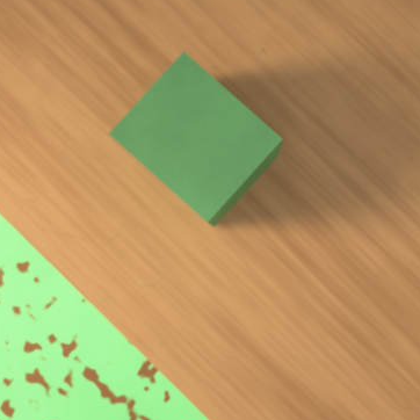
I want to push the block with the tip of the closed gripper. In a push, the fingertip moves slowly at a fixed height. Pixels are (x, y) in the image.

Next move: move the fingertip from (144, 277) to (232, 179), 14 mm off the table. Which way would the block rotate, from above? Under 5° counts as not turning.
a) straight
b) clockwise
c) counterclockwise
c
